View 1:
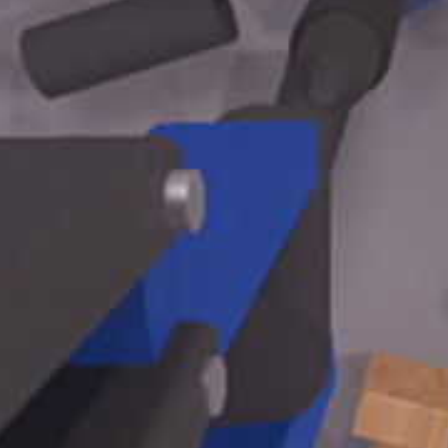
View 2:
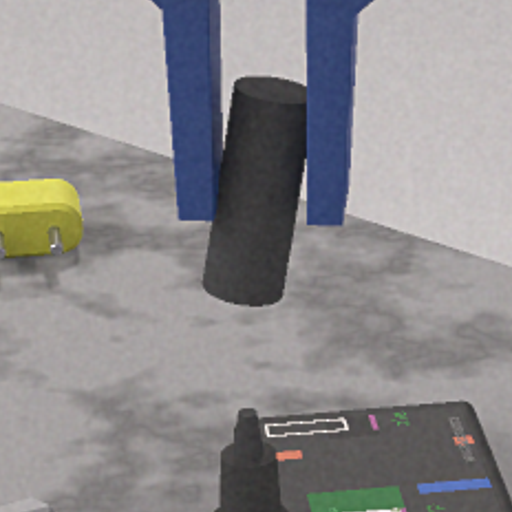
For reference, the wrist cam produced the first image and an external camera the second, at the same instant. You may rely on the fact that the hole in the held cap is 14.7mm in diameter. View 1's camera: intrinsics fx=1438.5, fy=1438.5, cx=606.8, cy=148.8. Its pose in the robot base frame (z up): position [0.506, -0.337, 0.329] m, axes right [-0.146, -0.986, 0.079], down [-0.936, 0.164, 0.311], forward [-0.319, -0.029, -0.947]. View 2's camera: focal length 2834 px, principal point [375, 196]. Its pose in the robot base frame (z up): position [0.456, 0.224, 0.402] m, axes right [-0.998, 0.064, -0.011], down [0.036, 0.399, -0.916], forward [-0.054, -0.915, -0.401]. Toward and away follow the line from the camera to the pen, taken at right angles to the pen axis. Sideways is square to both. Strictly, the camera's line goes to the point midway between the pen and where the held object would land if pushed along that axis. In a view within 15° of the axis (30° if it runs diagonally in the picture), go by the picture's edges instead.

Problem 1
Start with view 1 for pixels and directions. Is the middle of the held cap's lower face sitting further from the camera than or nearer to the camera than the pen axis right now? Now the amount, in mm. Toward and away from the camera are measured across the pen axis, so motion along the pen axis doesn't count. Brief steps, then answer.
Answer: View 1: leading end at [264, 161], pen at [324, 92]
View 2: leading end at [242, 290], pen at [247, 412]
Let g be the gap along the axis, d the offset away from view 1's camera, and s the offset to the right in view 1
s ≈ -3.7 mm
In view 1 it looks 10.9 mm out along the axis: 0.29 g + 0.96 d + 0.03 s = 10.9
In view 2 it looks 24.8 mm out along the axis: 0.88 g - 0.26 d + 0.39 s = 24.8
Solving: g = 30.5 mm, d = 2.3 mm
Answer: further, 2.3 mm
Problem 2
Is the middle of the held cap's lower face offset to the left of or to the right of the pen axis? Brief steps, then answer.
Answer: Leading end at [264, 161], pen at [324, 92]
Gap along the axis ≈ 30.4 mm
Pushed straight on, it lands at [294, 96]
Its miss has a component of 25.8 px to the left
Scale that way ≈ 6.92 px/mm
Offset = 25.8 / 6.92 = 3.7 mm
Answer: left
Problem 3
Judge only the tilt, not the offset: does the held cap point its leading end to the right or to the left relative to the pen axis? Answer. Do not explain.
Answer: left
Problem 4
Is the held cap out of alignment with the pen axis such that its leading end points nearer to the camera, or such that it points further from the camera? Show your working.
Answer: Leading end at [264, 161]
30 mm back along its center line: [253, 290]
If it were straight, that would be at [223, 250]
The difference has a component of 29.5 px further from the camera
At about 8.5 px/mm, that's 29.5 / 8.5 = 3.5 mm
Its rear end leans asin(3.5 / 30) = 7° that way, so its leading end points nearer to the camera
Answer: nearer
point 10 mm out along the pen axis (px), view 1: [316, 112]
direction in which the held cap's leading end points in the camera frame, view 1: [-0.17, -0.46, 0.87]
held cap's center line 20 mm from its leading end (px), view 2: [257, 199]
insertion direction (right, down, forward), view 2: [0.01, 0.92, 0.40]
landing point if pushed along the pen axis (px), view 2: [246, 422]
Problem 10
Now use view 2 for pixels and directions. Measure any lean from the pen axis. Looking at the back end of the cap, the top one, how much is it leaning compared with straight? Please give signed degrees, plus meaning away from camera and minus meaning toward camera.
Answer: +4°
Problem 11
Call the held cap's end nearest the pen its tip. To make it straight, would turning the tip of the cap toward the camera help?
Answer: No
